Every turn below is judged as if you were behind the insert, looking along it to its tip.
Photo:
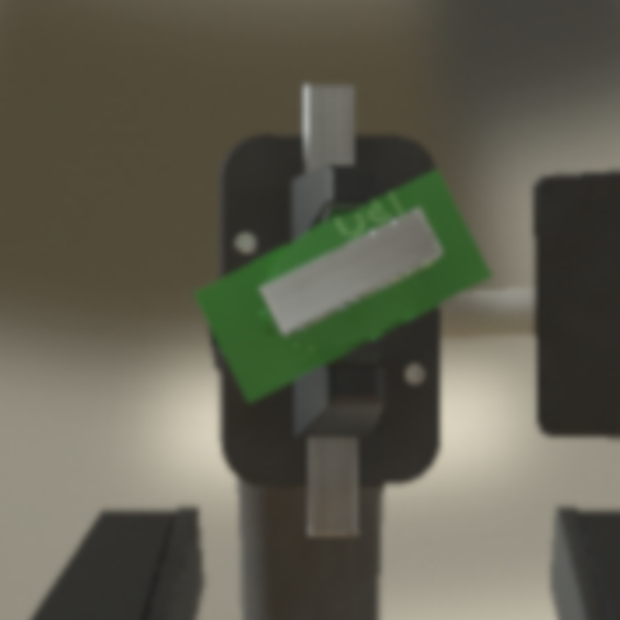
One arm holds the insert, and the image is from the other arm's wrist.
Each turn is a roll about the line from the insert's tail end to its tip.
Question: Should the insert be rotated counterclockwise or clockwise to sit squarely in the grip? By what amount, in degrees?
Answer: counterclockwise, 26.8°
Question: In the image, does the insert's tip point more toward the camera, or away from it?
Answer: toward
